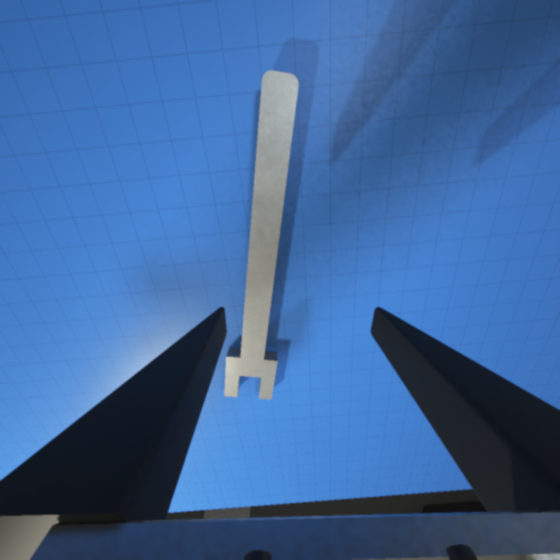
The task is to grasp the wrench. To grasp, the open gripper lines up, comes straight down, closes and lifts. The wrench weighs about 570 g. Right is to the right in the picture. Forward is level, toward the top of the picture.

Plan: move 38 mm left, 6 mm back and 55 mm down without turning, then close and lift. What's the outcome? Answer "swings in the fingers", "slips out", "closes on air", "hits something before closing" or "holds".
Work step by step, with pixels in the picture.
Open fingertips: (192, 290) and (296, 290)
Their height above the table: 8 mm
Way in: clear.
The fingers overlap it by 4 mm from their tips.
Width at the pads: 21 mm
Once gripped, the pads press on it head-on.
Weight: about 570 g
Center of mass: (259, 289), 1 mm horizontally from the middle of where it's gripped
The pads can hold that.
Answer: holds
